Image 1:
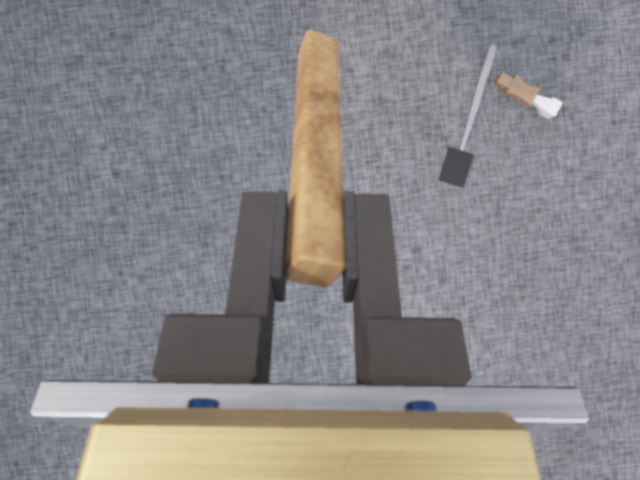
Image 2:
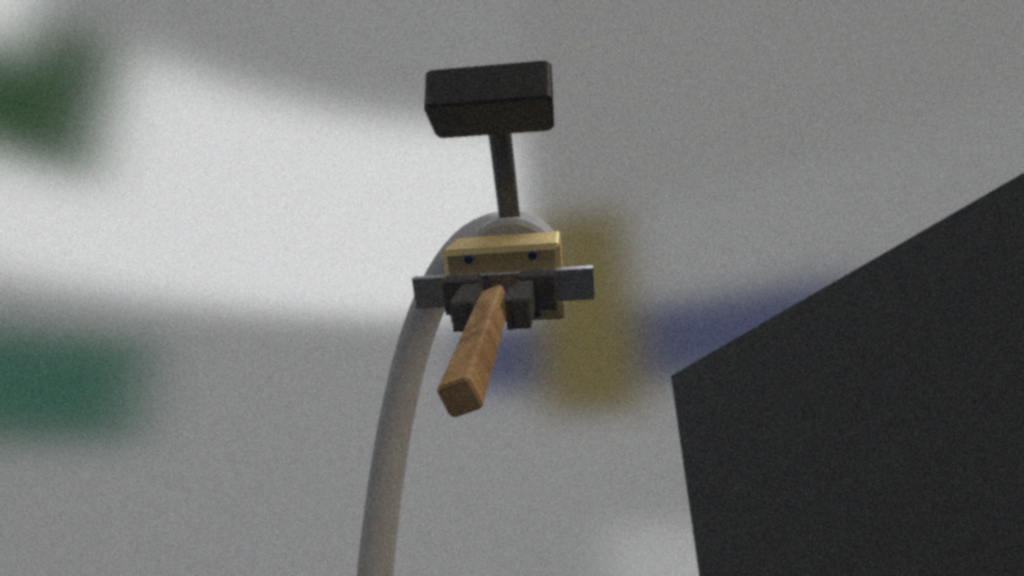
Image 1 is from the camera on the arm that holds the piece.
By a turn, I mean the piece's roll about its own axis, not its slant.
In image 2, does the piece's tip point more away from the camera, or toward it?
Toward
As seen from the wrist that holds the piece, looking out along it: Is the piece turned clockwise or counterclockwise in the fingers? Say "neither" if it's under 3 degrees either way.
Clockwise
